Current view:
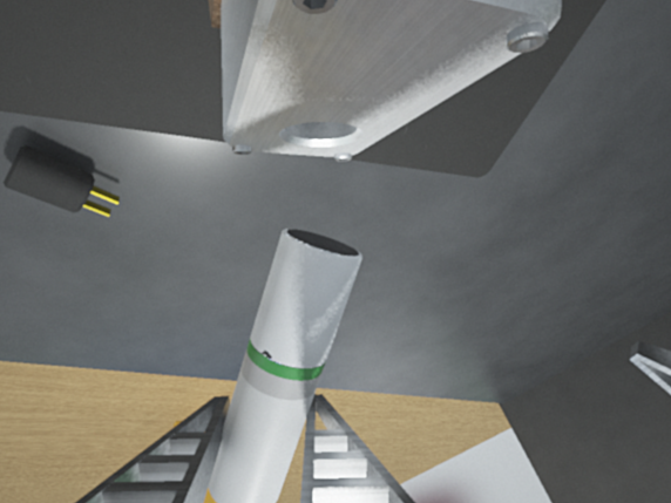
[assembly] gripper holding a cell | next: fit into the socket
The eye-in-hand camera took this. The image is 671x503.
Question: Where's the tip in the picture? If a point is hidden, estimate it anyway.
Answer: (323, 241)
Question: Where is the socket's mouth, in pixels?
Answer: (321, 135)
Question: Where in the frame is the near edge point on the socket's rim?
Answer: (321, 124)
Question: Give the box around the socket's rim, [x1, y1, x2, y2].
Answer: [285, 124, 357, 145]
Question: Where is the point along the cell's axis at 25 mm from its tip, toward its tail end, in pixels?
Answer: (290, 343)
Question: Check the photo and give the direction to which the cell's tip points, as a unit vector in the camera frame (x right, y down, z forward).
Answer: [0.31, -0.93, -0.20]
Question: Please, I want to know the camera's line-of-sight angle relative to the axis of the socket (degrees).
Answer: 74
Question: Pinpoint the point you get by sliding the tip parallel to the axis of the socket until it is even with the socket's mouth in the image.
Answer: (321, 106)
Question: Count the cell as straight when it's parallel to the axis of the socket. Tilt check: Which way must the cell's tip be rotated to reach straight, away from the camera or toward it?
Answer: The tip must be rotated 12° away from the camera.
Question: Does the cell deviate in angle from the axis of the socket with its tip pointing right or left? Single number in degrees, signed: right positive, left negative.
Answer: 19
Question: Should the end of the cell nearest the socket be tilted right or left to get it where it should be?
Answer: left
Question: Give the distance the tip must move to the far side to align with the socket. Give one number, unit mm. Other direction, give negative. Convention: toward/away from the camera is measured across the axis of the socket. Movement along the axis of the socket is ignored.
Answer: 21.2
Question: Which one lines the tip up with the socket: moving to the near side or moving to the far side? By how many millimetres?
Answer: 21.2 mm to the far side
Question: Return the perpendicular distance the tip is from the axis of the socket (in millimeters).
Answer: 21.2
